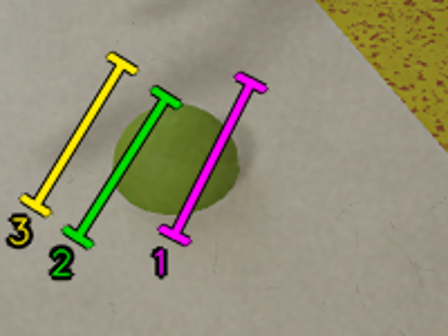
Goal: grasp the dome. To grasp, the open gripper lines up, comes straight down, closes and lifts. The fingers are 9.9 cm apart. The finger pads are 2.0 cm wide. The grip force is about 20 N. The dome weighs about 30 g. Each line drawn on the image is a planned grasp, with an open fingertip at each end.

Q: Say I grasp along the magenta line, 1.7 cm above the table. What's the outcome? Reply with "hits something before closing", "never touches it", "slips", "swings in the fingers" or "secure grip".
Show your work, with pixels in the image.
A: Open fingertips: (174, 235) and (250, 82)
Way in: clear.
The fingers overlap it by 1.0 cm from their tips.
They meet a corner or a slope.
That's too steep for friction to hold.
Answer: slips
